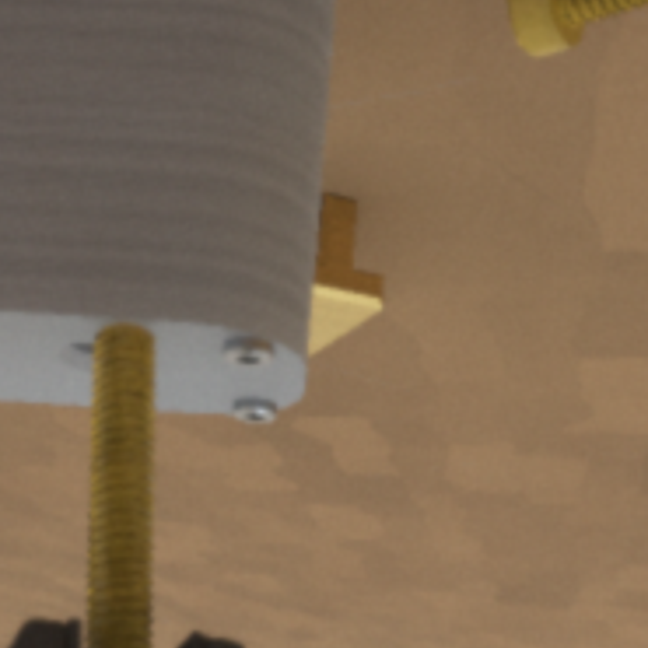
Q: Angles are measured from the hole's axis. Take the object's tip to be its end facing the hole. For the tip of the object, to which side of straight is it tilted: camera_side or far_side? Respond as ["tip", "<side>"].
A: ["tip", "far_side"]
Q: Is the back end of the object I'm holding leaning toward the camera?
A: Yes.
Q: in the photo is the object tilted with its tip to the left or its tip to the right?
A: left
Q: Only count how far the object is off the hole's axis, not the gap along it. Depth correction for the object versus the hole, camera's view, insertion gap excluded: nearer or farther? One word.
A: farther
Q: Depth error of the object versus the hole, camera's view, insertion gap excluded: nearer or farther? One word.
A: nearer
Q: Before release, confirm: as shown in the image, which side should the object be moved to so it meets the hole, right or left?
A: Left
